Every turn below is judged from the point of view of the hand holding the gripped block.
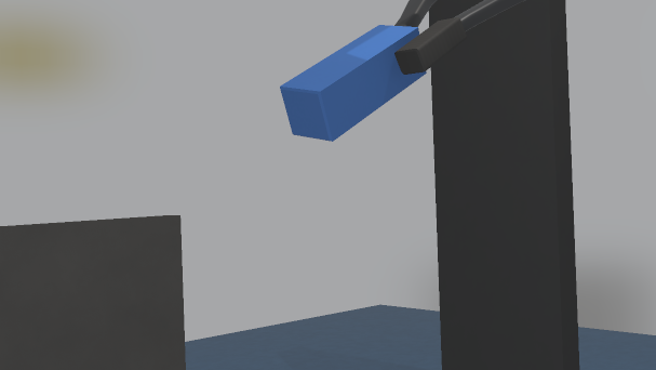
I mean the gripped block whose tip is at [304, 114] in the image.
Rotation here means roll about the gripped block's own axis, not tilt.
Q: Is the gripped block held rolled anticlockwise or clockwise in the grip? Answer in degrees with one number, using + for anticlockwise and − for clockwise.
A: 11.7

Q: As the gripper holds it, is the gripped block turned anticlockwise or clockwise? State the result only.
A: anticlockwise
